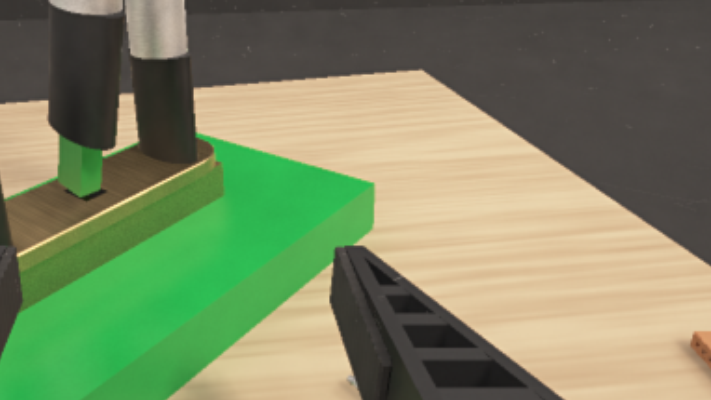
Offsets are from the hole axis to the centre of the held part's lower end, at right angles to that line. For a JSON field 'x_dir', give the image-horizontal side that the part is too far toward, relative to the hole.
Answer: left
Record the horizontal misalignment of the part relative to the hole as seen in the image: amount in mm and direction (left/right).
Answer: 1.8 mm left
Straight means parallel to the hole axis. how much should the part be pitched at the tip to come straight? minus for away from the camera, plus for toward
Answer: +7°
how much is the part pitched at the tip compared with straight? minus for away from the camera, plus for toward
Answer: -7°
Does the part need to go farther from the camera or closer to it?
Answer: Farther from the camera, by 9.5 mm.
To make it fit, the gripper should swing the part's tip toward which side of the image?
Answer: Right
